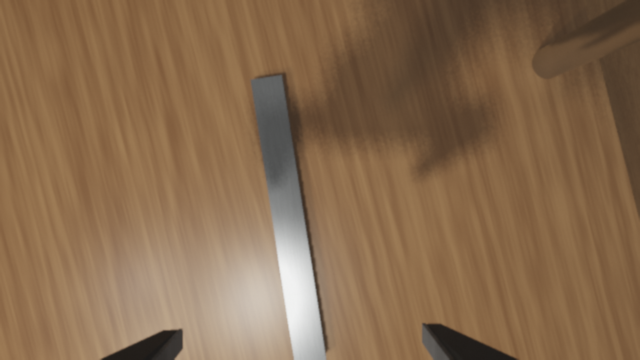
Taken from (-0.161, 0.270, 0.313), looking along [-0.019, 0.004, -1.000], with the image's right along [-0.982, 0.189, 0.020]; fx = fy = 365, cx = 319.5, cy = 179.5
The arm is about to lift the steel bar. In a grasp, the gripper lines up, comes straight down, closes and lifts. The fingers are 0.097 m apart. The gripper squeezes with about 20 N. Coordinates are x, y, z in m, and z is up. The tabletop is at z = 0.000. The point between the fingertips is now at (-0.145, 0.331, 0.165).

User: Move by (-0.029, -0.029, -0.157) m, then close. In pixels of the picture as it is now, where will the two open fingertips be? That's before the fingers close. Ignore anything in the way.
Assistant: (277, 216) and (393, 214)

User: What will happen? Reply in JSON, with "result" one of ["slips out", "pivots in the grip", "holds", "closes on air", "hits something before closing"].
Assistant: {"result": "hits something before closing"}
